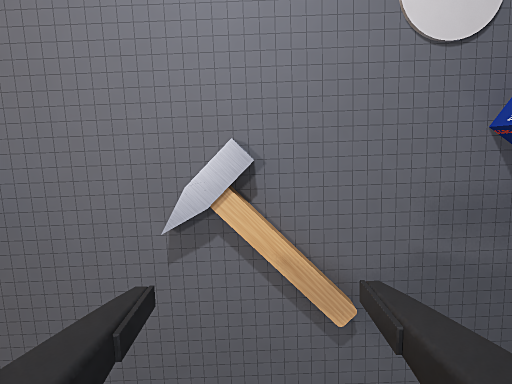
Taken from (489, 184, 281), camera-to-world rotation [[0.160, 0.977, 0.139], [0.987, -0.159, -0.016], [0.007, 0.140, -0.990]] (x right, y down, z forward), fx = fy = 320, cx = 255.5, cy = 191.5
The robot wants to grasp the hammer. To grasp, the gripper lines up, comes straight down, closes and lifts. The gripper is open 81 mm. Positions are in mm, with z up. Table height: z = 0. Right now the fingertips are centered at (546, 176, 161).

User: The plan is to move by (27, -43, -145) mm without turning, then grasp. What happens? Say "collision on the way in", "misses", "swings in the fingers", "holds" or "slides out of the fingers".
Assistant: collision on the way in

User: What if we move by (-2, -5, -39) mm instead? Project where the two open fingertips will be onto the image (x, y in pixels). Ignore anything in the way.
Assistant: (168, 259) and (325, 255)

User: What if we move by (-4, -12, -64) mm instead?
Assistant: (166, 243) and (302, 240)
